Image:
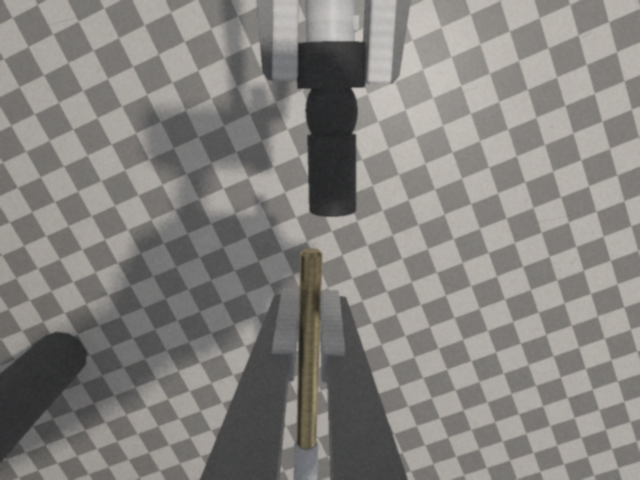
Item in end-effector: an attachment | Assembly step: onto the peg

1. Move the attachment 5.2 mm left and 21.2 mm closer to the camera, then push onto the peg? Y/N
No. That move goes the wrong way. Swing the attachment's rear end 3° right, pivoting on its leading end. Move the attachment 5.2 mm left and 21.2 mm farther from the camera. Then guide it straight on.
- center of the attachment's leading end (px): (332, 211)
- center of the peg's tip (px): (311, 250)
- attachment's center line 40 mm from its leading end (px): (330, 31)
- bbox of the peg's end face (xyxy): [303, 248, 319, 253]
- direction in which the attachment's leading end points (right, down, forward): [0.02, 0.96, 0.29]
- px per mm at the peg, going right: 3.5
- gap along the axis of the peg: 17.1 mm
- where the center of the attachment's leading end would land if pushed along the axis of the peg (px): (330, 278)
